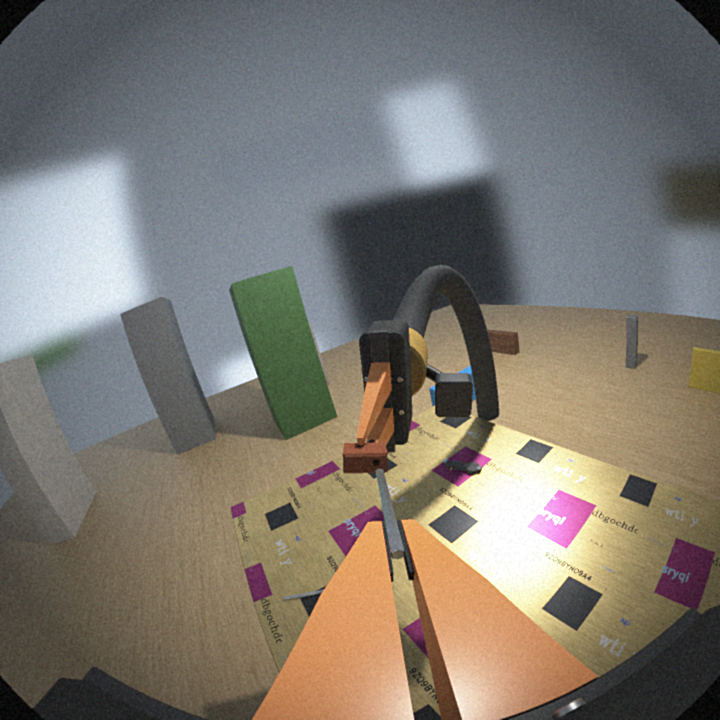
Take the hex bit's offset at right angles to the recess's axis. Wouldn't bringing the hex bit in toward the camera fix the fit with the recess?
No
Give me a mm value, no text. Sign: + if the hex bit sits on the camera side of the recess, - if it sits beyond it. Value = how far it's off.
4
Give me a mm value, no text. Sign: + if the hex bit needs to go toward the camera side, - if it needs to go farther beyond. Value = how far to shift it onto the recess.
-4
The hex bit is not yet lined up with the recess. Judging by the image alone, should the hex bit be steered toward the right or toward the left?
Toward the left
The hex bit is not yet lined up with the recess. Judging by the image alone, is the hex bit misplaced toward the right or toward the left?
Toward the right
